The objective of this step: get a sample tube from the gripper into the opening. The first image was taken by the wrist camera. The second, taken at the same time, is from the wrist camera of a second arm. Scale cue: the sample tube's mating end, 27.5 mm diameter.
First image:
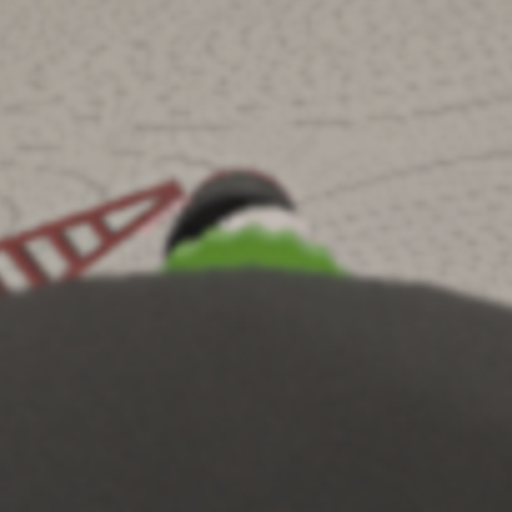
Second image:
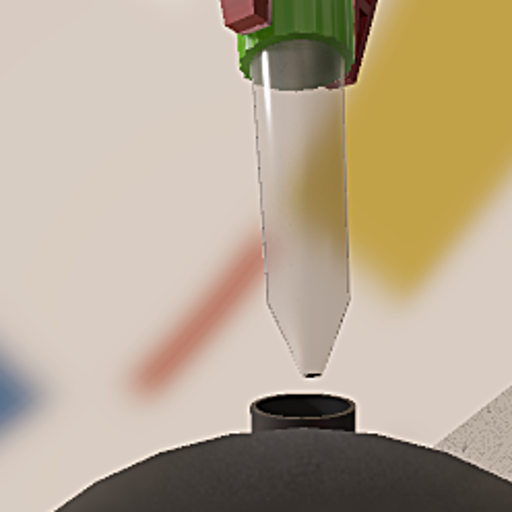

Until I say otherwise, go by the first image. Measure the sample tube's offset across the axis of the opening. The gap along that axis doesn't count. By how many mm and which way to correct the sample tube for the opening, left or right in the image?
7.7 mm left
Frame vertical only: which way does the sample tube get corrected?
Toward the bottom
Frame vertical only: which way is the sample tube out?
Toward the top
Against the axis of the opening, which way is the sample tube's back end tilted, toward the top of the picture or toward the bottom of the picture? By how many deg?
2° up
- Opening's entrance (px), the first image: [235, 261]
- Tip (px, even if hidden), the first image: [268, 259]
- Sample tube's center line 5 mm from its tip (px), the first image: [268, 262]
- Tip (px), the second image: [312, 375]
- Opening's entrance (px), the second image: [303, 404]
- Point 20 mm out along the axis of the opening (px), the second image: [303, 343]
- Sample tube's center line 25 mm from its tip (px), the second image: [308, 301]
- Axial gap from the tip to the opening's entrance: 0.0083 m
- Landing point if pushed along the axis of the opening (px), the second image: [312, 399]
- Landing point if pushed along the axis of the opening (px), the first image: [268, 253]
